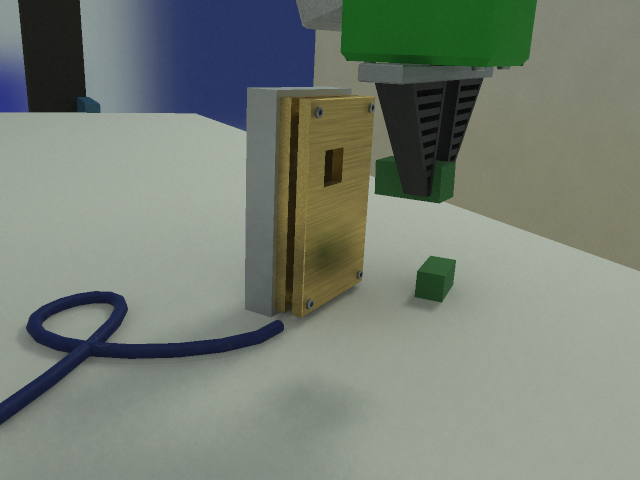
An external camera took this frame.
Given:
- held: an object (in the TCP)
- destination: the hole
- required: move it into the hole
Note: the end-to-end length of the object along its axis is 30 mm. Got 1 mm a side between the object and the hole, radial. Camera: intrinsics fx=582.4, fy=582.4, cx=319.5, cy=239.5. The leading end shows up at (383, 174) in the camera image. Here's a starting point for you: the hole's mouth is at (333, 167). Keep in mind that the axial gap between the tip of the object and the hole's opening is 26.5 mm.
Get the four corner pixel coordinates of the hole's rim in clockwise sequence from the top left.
(325, 150), (343, 147), (341, 182), (323, 187)
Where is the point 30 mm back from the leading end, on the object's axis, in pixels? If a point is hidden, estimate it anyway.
(447, 182)
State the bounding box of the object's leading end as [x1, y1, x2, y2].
[374, 155, 391, 194]
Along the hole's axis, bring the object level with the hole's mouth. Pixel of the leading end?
(331, 166)
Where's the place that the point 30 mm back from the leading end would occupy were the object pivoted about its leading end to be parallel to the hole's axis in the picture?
(448, 184)
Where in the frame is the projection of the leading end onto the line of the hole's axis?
(385, 174)
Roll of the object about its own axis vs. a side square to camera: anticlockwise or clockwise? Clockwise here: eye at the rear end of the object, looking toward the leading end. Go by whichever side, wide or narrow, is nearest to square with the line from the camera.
anticlockwise
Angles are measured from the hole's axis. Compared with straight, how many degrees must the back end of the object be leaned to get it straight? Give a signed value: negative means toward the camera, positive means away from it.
+3°
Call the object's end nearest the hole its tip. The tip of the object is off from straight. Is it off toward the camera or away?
away
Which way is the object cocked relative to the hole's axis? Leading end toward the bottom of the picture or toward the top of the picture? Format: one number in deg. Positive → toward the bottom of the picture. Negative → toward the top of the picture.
1
